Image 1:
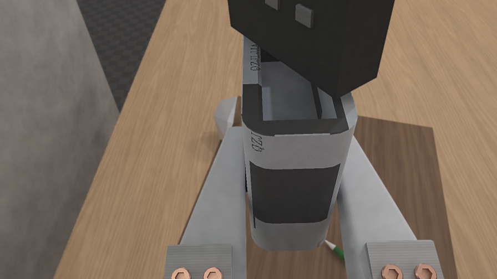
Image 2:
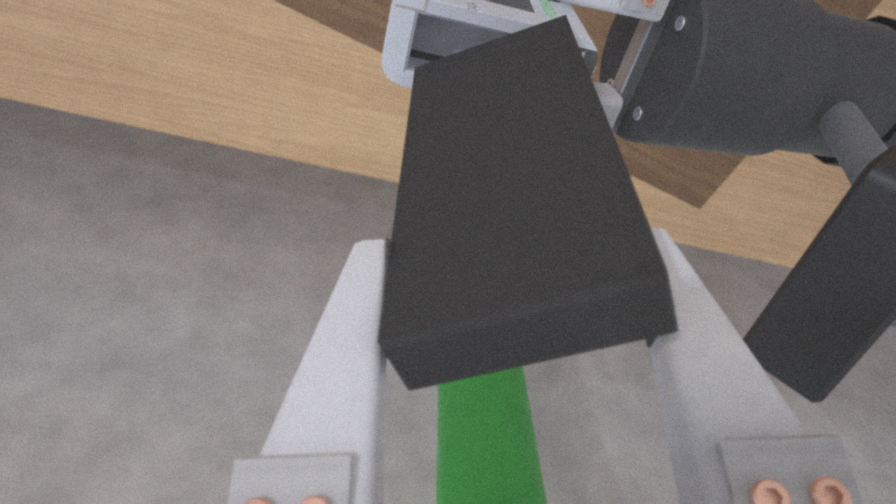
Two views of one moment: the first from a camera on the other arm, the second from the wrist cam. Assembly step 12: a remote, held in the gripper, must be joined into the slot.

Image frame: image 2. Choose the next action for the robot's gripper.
Tilt the remote's tail end 2° right, pivoting on its tip. Turn it 34° clockwise, as seen from its tail end. Then push it straight in.
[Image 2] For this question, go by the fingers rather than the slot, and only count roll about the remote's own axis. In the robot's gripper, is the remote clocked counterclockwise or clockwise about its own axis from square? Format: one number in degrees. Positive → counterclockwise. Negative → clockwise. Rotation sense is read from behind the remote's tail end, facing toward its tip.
17
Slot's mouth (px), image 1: [291, 55]
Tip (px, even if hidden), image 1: [294, 52]
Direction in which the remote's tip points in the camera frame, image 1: [0.08, 0.69, 0.72]
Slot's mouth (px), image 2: [493, 62]
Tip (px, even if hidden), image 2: [494, 61]
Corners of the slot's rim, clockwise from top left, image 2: [418, 14], [581, 53], [561, 105], [406, 70]
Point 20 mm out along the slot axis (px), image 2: [499, 89]
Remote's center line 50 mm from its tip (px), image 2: [504, 146]
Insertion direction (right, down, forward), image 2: [-0.02, -0.62, 0.78]
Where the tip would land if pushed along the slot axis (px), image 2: [494, 59]
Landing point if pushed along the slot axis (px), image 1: [294, 55]
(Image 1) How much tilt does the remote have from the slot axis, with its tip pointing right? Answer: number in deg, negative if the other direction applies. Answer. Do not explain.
2
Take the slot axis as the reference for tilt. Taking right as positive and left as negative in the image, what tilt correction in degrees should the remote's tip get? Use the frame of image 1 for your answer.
-2°
